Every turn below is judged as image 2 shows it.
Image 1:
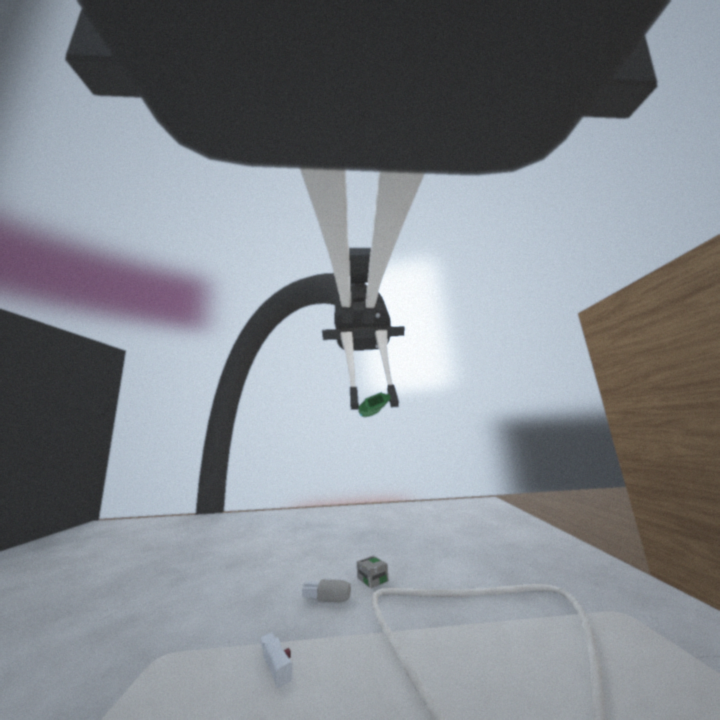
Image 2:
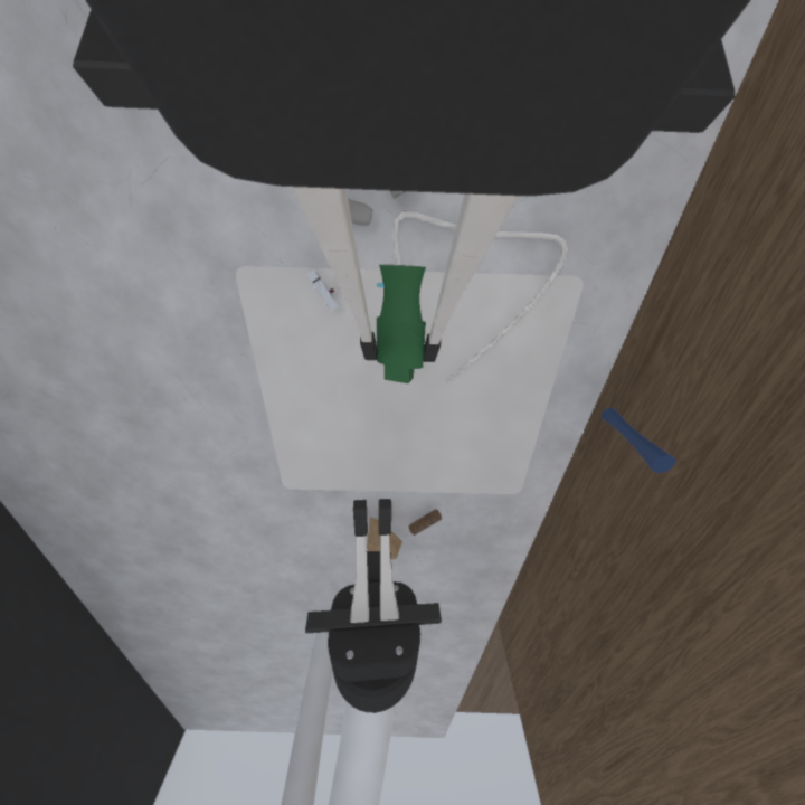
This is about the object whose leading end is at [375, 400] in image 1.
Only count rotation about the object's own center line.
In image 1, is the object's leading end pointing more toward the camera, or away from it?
toward
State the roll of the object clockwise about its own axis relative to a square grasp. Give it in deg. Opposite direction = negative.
19
